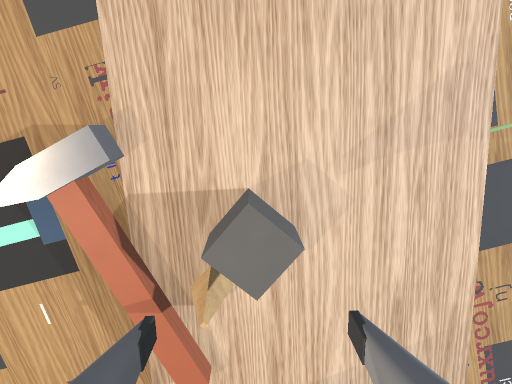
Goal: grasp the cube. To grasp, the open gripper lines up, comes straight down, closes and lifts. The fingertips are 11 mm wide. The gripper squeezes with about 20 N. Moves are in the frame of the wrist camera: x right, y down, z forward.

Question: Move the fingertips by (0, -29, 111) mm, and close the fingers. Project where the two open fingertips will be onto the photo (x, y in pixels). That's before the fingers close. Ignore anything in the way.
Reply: (197, 237) and (310, 235)

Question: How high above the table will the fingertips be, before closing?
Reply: 20 mm

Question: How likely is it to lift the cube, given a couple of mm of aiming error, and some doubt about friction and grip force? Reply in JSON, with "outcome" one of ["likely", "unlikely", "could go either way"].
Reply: {"outcome": "likely"}

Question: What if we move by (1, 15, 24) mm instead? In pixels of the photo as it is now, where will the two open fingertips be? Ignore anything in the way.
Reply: (170, 335) and (336, 331)

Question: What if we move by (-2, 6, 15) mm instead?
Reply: (161, 326) and (336, 321)
